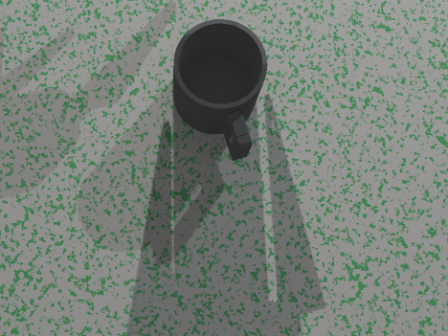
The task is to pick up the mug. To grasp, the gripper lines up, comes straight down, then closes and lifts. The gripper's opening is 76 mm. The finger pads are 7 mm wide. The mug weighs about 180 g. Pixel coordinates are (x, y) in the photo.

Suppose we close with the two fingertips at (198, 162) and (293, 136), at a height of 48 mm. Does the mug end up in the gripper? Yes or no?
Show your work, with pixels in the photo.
Way in: clear.
The fingers overlap it by 23 mm from their tips.
Width at the pads: 12 mm
Once gripped, the pads press on it head-on.
Weight: about 180 g
Center of mass: (219, 88), 55 mm horizontally from the middle of where it's gripped
The pads can hold that.
Answer: Yes
